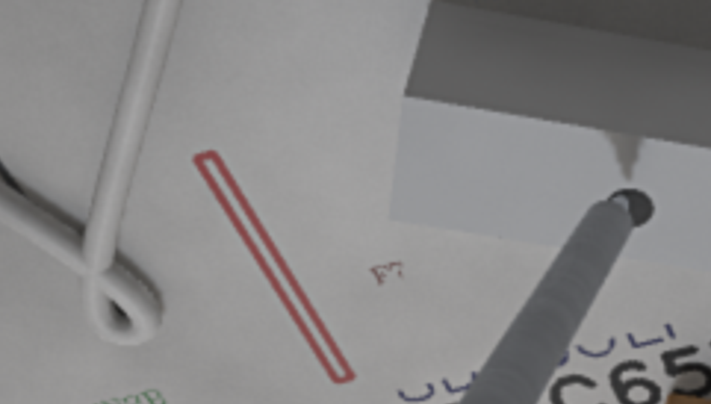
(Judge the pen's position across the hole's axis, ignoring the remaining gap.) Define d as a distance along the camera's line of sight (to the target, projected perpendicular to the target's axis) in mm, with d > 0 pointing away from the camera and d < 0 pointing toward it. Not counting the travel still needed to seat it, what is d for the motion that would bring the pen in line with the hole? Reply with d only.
5

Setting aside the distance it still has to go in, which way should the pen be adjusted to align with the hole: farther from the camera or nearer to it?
Farther

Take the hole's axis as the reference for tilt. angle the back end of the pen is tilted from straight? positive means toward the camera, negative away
+18°

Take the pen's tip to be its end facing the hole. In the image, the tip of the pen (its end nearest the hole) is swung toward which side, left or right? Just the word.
right

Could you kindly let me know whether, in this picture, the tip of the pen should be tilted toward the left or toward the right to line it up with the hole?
The tip should be tilted toward the left.

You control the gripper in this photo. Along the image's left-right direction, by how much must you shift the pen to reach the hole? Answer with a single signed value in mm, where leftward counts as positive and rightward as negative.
-1 mm

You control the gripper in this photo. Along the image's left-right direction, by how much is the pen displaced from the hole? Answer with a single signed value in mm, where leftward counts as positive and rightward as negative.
+1 mm
